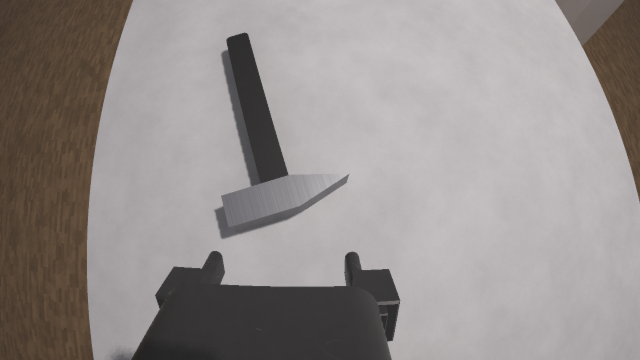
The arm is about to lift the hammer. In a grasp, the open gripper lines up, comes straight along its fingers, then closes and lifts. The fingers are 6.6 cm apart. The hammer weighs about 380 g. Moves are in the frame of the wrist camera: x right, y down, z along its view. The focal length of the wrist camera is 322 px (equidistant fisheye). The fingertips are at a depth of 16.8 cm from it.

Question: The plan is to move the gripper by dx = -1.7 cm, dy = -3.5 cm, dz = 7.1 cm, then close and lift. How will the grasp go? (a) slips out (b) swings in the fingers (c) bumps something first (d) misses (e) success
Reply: c

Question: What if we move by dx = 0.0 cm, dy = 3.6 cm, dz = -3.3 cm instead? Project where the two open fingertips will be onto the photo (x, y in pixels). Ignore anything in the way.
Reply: (210, 350) and (348, 354)

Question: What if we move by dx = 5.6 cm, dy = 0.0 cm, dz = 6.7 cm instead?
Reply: (324, 241) and (410, 239)

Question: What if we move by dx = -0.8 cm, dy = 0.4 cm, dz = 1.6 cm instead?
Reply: (218, 262) and (328, 263)

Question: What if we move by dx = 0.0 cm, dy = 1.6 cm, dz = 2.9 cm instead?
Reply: (237, 276) and (340, 277)
